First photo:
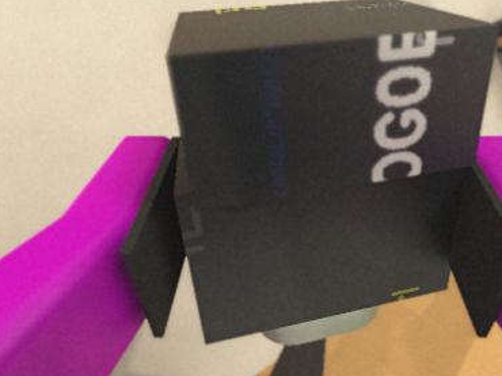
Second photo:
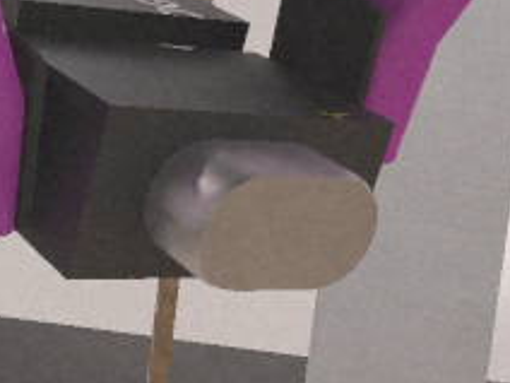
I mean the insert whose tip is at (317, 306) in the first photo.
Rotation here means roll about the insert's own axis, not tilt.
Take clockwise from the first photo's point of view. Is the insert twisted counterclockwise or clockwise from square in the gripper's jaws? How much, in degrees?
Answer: counterclockwise, 12.6°

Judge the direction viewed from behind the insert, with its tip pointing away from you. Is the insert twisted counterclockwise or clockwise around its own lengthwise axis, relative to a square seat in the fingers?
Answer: counterclockwise

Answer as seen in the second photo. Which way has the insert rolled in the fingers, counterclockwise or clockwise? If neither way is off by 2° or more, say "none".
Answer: clockwise

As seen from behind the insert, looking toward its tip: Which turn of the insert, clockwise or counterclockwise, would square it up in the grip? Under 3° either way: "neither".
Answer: clockwise
